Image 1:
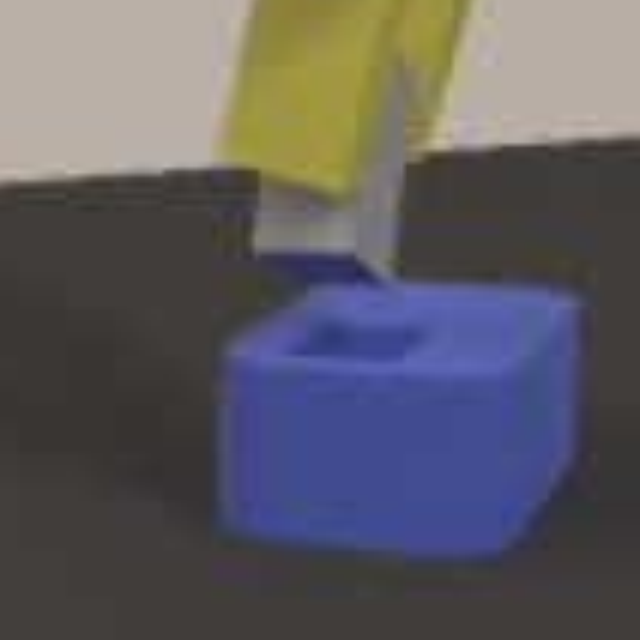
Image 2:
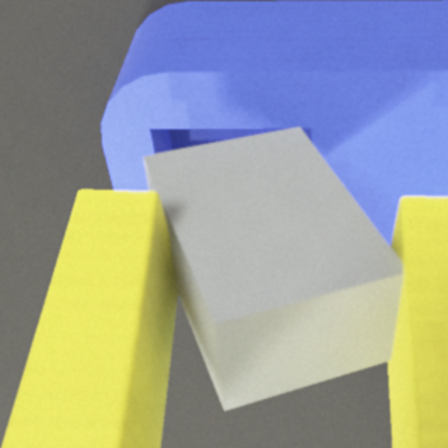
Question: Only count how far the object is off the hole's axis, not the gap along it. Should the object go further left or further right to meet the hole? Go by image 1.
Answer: right

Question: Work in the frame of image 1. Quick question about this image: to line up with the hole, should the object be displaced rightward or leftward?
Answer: It should be displaced rightward.

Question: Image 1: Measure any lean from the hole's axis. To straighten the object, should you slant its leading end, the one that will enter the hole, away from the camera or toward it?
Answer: away

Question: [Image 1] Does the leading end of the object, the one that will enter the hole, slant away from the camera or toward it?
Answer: toward

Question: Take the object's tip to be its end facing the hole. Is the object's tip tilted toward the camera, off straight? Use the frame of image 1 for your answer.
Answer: Yes.

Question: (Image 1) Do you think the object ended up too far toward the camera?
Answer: No

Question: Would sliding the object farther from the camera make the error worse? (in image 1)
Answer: Yes

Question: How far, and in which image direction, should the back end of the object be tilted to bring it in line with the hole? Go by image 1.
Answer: 5° to the left

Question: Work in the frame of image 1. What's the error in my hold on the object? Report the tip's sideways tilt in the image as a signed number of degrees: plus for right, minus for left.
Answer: -5°

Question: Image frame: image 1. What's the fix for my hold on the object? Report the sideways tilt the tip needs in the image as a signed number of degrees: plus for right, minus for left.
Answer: 5°
